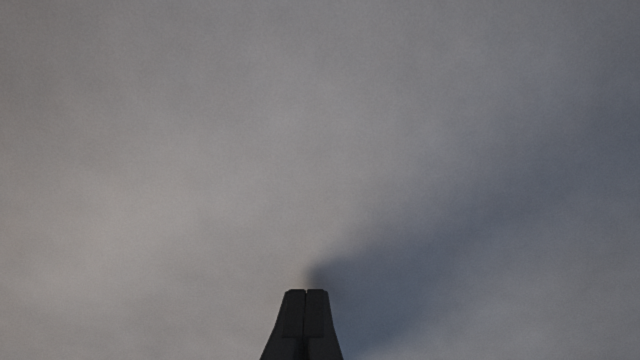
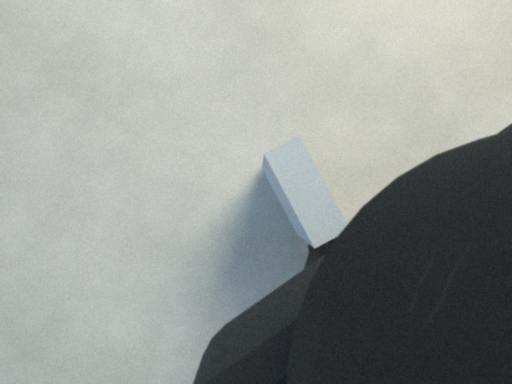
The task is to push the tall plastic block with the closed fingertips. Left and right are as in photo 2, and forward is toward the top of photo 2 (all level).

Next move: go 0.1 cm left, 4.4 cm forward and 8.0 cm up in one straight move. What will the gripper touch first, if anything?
The tall plastic block
